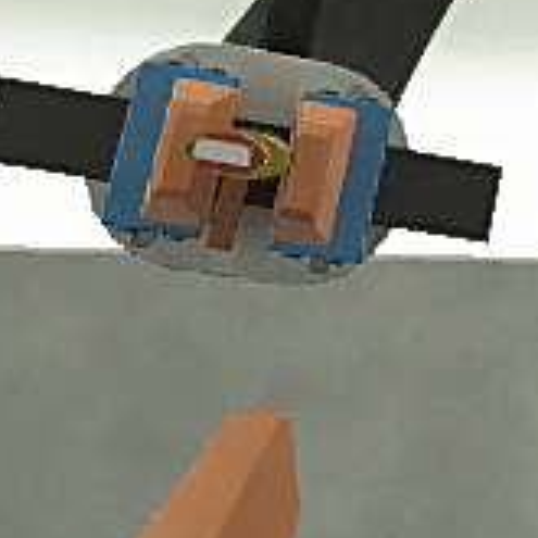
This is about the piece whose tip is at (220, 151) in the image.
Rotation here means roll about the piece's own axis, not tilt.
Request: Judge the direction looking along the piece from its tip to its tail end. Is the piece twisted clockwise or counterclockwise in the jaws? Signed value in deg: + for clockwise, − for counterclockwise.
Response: 0
